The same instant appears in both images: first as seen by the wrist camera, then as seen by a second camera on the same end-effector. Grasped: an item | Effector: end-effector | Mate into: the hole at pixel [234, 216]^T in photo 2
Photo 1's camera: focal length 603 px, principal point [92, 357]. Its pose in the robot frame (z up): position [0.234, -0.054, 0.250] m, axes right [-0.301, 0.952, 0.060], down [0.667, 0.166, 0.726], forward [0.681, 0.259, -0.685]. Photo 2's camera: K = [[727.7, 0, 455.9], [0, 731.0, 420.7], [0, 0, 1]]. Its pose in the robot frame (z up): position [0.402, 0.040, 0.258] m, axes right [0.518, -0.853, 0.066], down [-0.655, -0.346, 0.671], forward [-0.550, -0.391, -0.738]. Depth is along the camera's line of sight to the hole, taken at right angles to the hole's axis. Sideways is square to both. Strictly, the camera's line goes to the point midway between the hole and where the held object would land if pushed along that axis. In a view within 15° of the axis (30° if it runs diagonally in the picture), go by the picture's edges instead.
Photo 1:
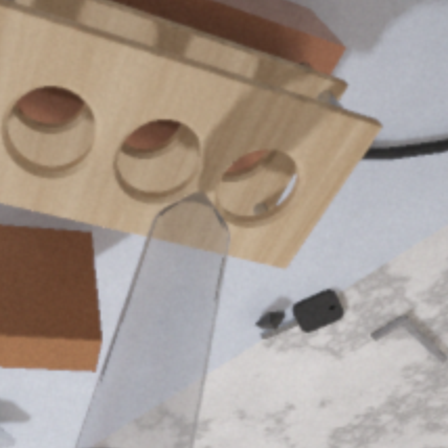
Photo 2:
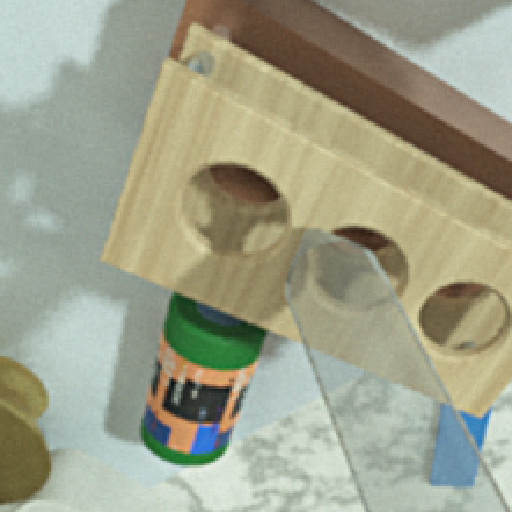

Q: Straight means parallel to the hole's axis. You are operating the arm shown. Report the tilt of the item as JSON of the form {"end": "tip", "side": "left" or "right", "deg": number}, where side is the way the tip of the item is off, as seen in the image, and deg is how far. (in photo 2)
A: {"end": "tip", "side": "left", "deg": 18}
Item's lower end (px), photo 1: [198, 199]
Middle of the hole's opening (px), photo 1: [259, 189]
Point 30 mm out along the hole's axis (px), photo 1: [287, 248]
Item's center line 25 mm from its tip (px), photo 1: [186, 247]
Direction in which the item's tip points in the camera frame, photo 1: [0.25, -0.70, 0.67]
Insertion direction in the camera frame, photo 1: [-0.06, -0.73, 0.68]
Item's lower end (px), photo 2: [313, 237]
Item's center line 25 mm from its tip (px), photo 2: [340, 297]
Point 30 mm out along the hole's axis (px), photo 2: [211, 282]
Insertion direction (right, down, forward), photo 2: [-0.07, -0.67, 0.74]
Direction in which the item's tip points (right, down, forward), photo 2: [-0.36, -0.68, 0.63]
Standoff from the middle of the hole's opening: 3.9 mm
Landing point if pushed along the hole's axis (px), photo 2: [314, 230]
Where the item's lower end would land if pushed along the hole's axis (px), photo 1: [196, 192]
